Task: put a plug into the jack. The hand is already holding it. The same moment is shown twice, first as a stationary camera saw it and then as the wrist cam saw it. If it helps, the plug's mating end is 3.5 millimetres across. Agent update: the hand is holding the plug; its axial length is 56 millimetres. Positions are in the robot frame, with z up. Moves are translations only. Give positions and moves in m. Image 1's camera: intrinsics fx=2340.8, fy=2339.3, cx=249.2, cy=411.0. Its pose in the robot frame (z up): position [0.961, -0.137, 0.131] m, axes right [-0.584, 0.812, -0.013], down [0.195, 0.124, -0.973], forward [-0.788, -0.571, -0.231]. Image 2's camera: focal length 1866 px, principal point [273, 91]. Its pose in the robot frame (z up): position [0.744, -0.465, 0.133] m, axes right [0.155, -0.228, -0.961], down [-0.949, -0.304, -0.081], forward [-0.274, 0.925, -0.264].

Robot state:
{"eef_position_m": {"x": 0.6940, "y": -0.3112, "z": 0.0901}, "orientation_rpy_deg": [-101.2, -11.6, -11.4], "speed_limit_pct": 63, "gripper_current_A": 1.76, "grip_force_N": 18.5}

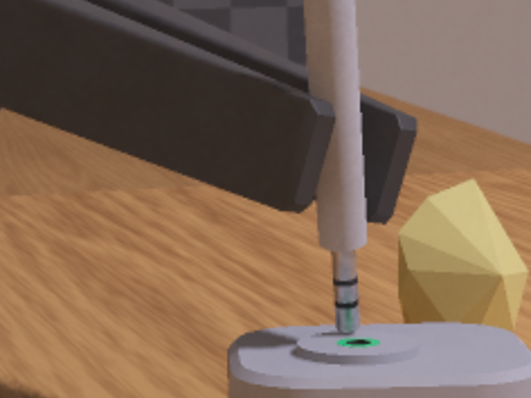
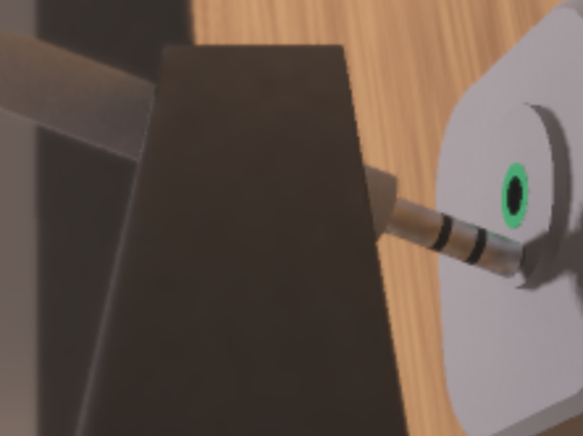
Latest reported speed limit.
63%
